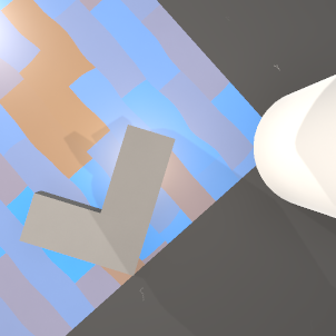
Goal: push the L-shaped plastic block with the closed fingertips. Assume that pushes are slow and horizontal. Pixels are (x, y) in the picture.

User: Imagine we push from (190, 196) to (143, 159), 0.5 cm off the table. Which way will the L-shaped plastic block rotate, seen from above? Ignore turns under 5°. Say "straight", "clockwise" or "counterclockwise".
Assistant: counterclockwise
